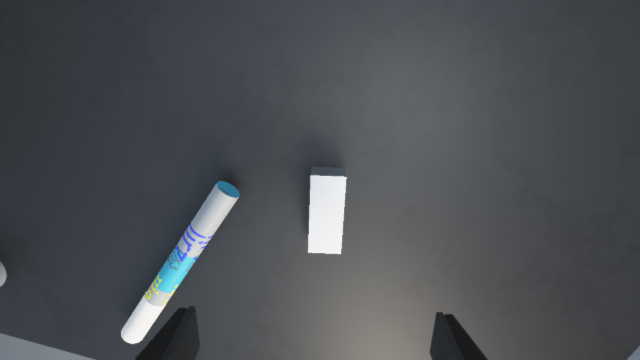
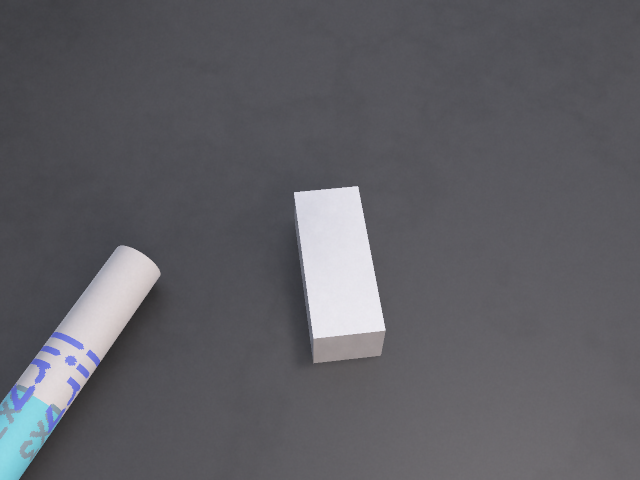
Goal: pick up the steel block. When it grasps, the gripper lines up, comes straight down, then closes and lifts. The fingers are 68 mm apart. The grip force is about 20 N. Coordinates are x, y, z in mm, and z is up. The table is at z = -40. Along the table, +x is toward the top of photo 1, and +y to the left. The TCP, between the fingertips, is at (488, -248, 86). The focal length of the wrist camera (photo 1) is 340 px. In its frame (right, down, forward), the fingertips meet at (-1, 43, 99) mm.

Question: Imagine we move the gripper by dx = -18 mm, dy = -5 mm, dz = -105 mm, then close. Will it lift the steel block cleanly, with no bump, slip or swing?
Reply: No

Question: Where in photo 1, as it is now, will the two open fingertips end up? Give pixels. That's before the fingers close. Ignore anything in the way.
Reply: (270, 219) and (384, 221)

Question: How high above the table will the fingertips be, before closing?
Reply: 21 mm

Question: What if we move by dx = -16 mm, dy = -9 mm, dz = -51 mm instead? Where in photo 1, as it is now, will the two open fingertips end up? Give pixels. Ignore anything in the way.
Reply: (261, 268) and (413, 272)
